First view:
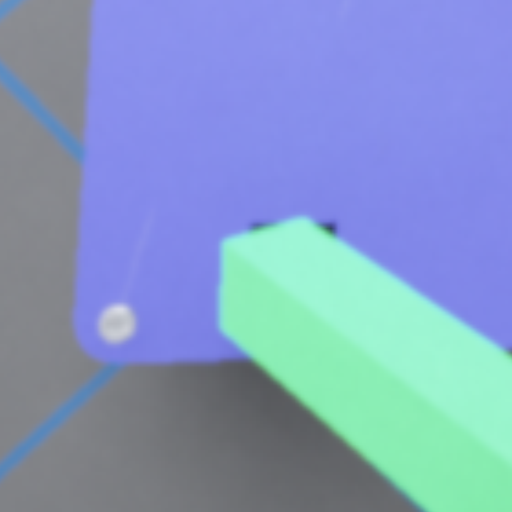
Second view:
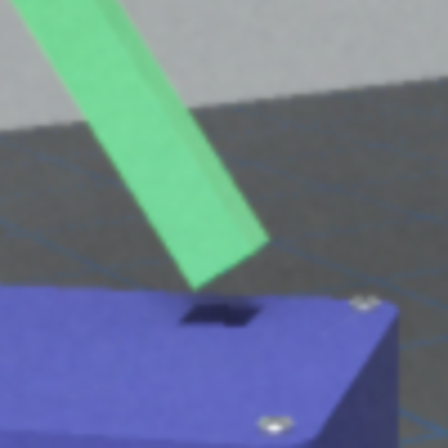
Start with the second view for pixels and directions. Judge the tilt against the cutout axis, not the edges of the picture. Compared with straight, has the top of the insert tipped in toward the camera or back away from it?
It has tipped 12.3 degrees back away from the camera.

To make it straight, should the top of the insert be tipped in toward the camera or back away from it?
It should be tipped 12.3 degrees in toward the camera.

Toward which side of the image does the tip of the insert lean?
Right

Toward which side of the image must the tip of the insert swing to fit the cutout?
Left

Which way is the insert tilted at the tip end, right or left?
Right

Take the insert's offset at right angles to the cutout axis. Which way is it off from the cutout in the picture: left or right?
Right

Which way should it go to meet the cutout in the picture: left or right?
Left

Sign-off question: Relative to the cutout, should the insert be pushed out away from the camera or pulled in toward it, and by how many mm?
Out away from the camera, 3.5 mm

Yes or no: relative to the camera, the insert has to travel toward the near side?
No
